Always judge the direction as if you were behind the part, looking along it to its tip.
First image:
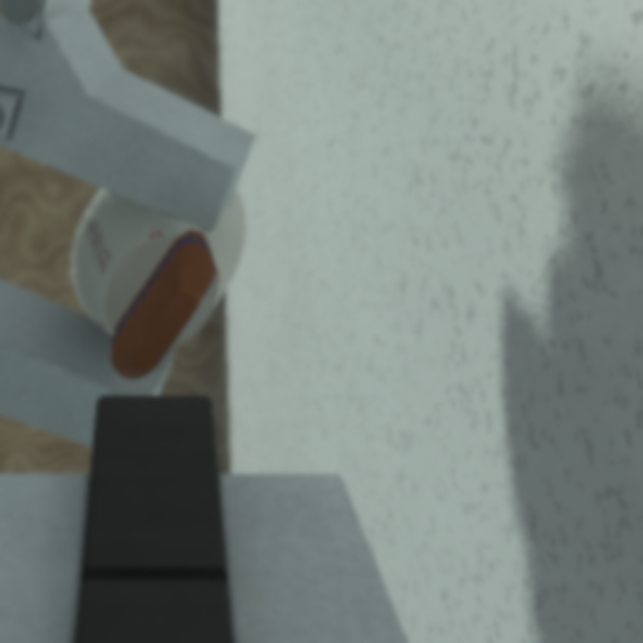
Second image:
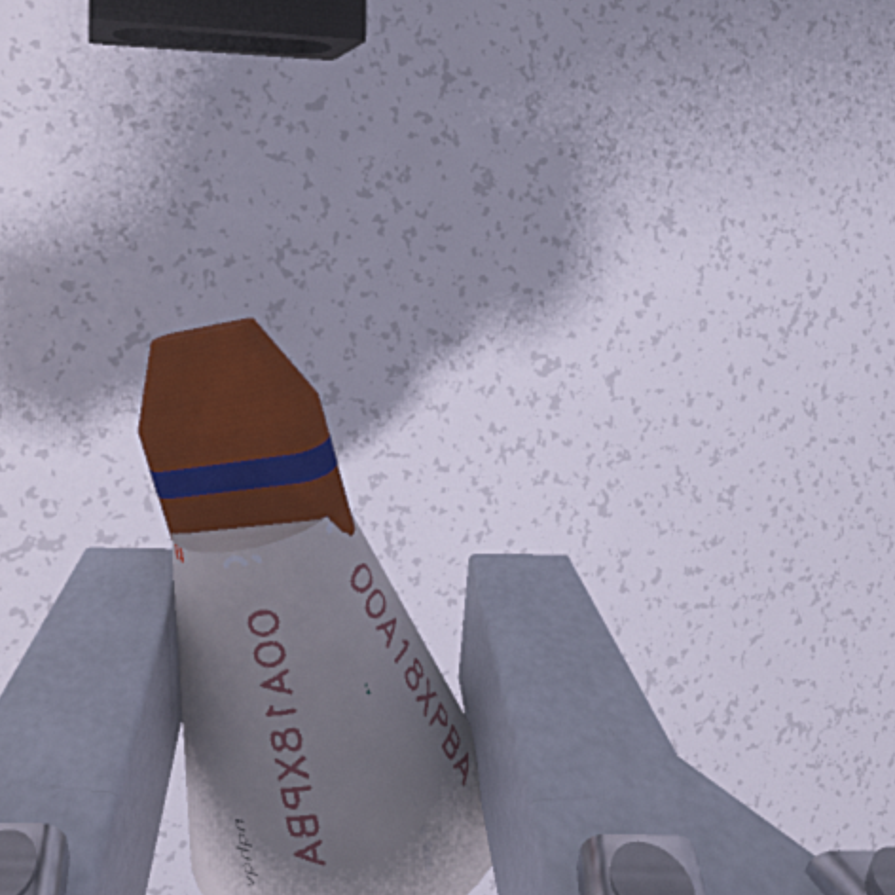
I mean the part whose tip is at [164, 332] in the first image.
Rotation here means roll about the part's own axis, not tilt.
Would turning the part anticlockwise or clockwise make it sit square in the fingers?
Clockwise
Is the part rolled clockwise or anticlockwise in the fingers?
Anticlockwise
